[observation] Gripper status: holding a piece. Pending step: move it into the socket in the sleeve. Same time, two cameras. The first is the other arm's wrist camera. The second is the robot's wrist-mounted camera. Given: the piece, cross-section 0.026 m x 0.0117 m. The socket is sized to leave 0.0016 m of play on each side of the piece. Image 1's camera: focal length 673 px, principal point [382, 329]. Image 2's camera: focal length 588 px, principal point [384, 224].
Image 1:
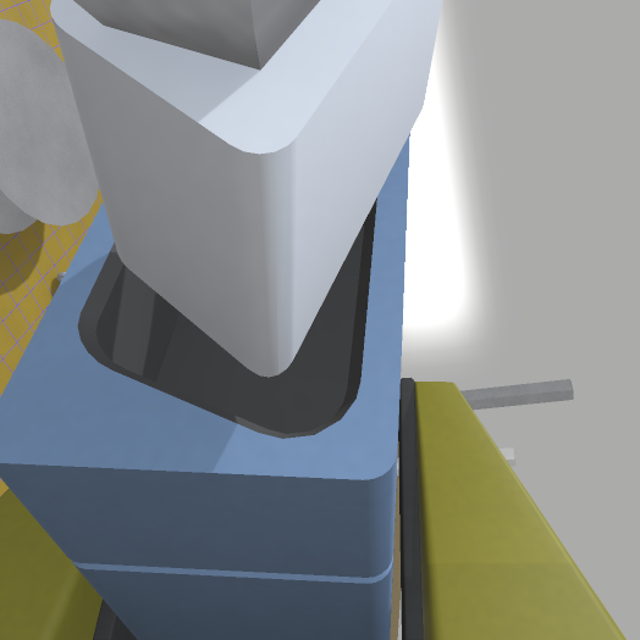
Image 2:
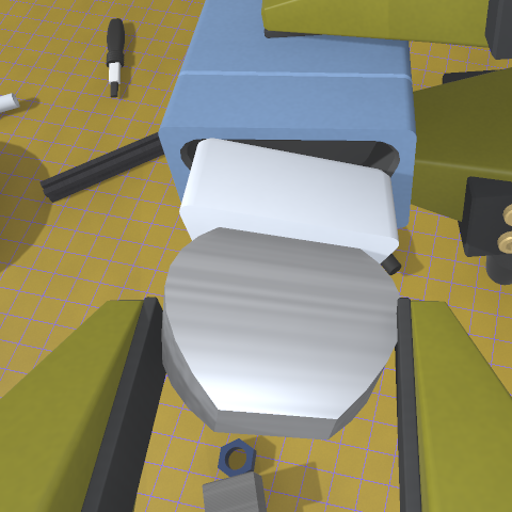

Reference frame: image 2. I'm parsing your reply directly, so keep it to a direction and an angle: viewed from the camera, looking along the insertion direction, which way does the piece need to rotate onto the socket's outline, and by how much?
counterclockwise 14.8°

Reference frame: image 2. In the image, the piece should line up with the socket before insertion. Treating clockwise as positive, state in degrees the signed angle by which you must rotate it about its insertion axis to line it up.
-14.8°
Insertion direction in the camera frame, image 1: [0.00, 0.66, 0.75]
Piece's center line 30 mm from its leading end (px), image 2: [279, 369]
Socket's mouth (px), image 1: [247, 231]

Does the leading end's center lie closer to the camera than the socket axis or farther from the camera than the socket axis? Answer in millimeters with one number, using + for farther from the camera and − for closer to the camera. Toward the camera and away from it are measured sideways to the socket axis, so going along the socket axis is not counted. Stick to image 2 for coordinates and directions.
-2.3

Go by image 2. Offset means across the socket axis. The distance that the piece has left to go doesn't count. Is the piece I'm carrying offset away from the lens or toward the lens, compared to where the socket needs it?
It's offset toward the lens.
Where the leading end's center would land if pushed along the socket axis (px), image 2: [293, 170]
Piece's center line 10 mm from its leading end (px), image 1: [275, 39]

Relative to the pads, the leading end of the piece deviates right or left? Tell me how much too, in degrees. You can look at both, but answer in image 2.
Left, 3.0°
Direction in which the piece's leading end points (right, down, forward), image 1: [-0.11, 0.62, 0.78]

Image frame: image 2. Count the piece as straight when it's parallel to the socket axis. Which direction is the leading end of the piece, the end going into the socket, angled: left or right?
left

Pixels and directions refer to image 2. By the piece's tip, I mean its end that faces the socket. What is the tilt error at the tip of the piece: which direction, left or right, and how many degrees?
Left, 1.9°
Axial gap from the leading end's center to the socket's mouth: 3.0 mm
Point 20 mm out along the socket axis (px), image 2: [280, 296]

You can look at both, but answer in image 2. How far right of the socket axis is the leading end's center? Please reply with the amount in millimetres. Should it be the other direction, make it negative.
-0.2

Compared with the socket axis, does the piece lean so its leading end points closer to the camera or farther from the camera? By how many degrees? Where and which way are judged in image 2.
Farther, 6.8°
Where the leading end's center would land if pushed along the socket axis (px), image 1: [282, 234]
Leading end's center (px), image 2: [291, 185]
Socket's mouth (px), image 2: [293, 182]
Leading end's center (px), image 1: [277, 196]
